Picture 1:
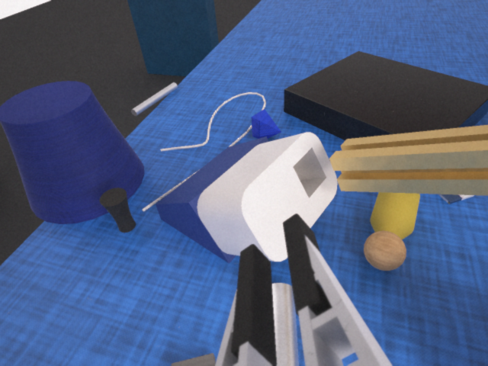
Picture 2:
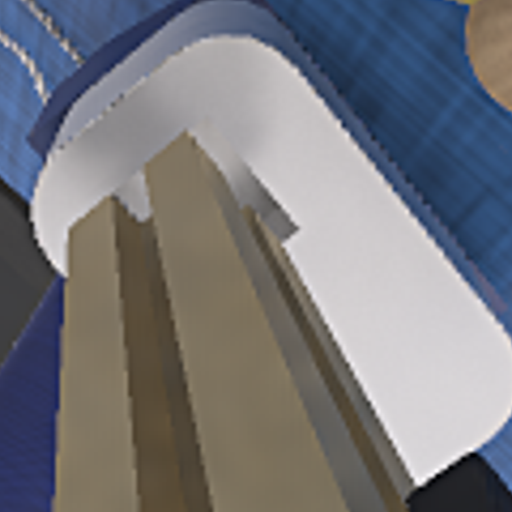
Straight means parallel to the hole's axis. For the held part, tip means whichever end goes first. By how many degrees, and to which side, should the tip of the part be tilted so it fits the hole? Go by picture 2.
5° to the right

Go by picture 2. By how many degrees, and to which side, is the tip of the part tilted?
5° to the left

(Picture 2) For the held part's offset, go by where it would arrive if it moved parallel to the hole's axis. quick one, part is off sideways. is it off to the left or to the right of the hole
to the left

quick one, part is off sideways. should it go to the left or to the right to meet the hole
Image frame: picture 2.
to the right

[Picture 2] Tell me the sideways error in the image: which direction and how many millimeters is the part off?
Left, 2.5 mm

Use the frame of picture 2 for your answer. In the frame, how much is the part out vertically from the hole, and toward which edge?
3.0 mm, toward the top edge

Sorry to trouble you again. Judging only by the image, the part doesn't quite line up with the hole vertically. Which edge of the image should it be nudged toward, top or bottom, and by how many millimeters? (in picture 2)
Bottom, 3.0 mm

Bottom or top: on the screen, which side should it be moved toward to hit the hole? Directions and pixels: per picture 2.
bottom

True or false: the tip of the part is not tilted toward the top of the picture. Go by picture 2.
True

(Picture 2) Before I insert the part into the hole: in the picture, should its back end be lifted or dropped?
Dropped
